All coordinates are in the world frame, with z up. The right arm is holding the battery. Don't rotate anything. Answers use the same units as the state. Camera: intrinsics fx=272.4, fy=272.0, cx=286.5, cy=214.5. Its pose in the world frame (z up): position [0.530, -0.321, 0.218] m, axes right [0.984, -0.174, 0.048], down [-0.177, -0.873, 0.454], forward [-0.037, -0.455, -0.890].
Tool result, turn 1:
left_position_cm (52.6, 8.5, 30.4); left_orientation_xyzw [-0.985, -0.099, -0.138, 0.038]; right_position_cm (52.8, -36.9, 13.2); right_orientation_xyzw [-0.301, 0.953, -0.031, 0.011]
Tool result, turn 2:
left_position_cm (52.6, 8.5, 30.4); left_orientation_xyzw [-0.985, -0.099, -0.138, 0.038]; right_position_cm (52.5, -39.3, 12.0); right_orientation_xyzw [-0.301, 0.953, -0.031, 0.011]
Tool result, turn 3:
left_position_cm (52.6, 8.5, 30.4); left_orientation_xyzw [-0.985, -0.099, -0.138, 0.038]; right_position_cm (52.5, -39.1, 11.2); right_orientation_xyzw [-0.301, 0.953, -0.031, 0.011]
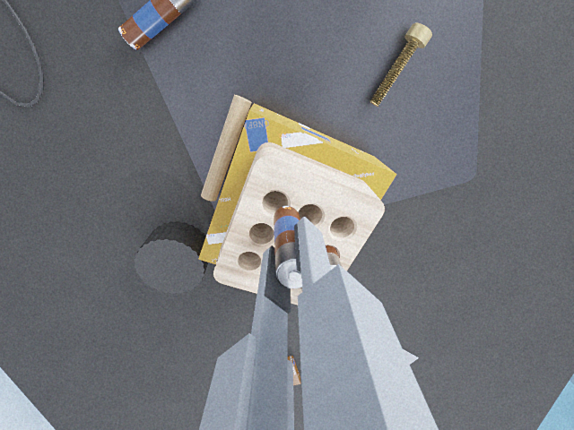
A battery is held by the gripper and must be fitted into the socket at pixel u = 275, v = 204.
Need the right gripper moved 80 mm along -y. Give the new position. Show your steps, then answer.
Now at (52.5, -39.1, 11.2)
Move by (0.0, -8.0, 0.0)
x: 52.5 + 0.0 = 52.5
y: -39.1 - 8.0 = -47.1
z: 11.2 + 0.0 = 11.2
Answer: (52.5, -47.1, 11.2)
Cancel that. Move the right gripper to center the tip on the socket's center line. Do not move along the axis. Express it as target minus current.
(-0.5, 0.6, 0.0)
